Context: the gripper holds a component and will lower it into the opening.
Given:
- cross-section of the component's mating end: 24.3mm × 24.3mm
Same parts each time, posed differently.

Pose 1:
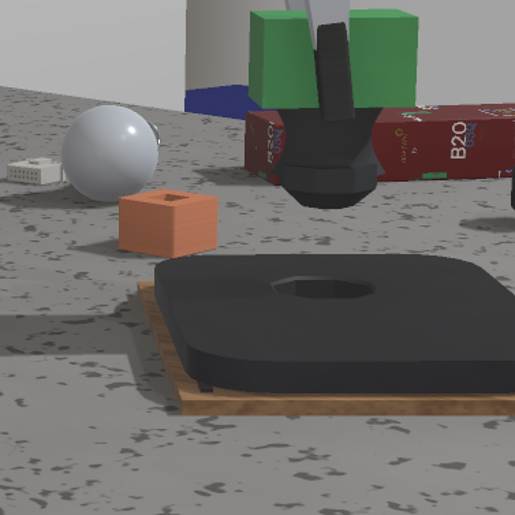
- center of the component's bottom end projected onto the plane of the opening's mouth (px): (323, 287)

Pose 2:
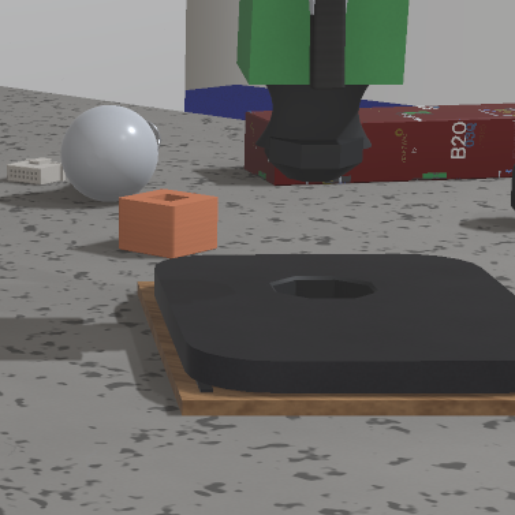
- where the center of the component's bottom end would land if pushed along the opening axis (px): (308, 287)

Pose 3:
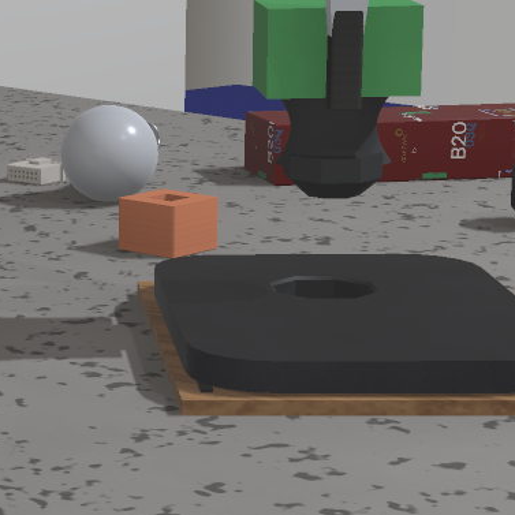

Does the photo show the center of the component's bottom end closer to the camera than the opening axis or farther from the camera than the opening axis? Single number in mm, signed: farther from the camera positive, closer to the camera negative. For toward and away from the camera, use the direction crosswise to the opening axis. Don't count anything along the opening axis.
-2
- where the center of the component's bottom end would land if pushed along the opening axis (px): (328, 289)

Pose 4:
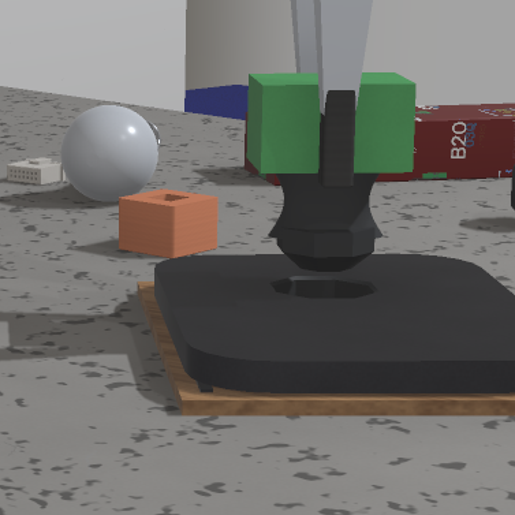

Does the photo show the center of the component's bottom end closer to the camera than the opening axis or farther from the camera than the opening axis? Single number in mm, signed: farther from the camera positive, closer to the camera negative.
0
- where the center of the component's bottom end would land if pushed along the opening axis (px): (323, 287)

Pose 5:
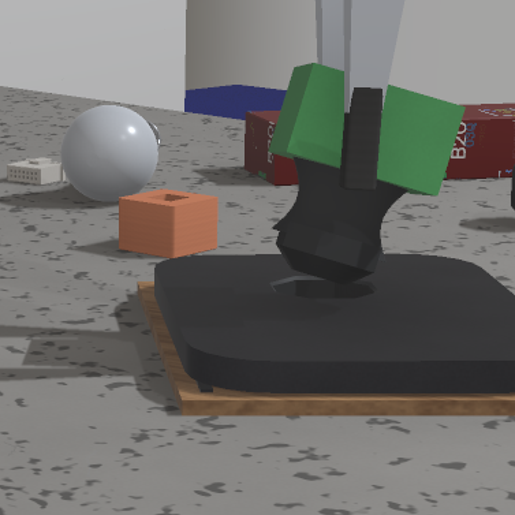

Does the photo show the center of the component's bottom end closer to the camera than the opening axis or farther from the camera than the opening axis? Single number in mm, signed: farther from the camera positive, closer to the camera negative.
-27
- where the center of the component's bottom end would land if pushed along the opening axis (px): (317, 309)

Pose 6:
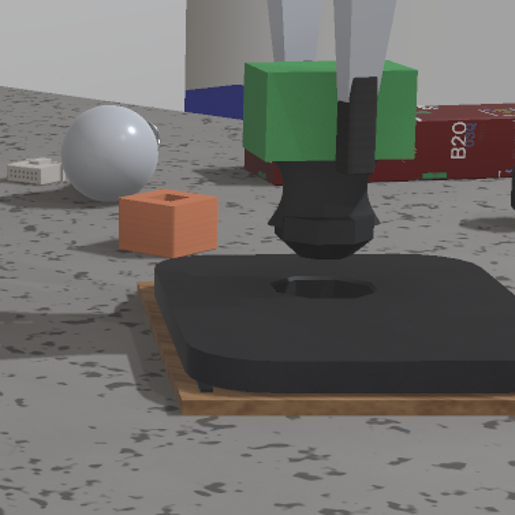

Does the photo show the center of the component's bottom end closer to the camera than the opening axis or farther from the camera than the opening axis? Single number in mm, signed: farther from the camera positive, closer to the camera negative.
0
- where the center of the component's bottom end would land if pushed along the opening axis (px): (322, 286)

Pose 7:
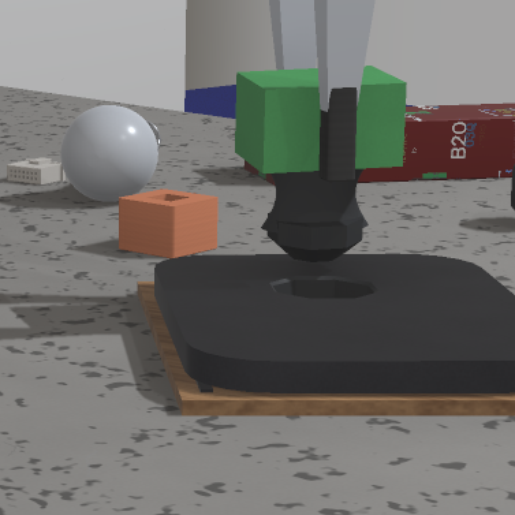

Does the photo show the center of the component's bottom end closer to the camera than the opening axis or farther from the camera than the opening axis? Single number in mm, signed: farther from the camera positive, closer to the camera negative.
+24
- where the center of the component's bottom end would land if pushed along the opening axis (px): (313, 268)

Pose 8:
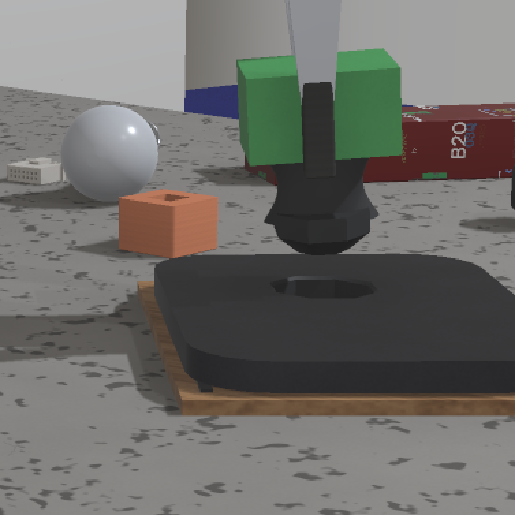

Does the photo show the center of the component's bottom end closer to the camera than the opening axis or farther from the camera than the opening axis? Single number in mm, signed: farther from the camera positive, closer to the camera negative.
+3
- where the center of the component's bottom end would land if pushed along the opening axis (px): (321, 284)
